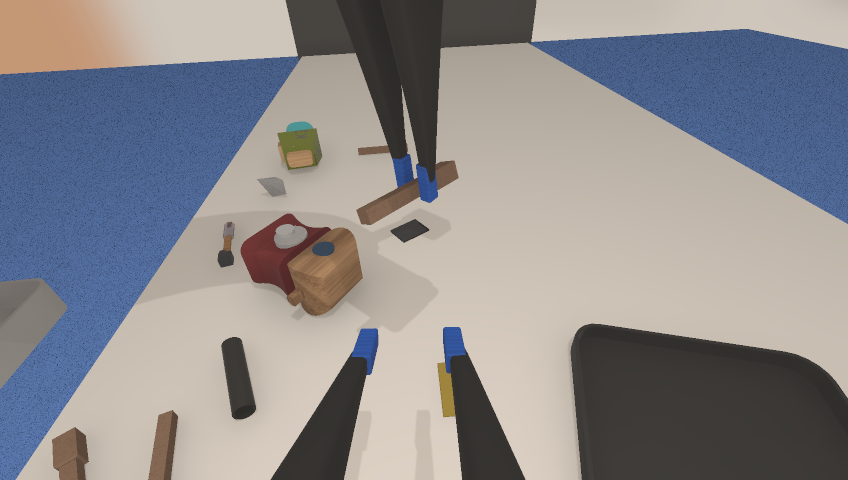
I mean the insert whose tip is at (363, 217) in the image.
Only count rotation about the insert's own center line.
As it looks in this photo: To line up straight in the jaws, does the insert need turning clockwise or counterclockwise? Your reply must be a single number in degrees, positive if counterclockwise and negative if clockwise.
-18
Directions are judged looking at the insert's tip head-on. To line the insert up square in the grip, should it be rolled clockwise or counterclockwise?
Clockwise
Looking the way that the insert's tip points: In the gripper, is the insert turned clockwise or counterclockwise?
Clockwise
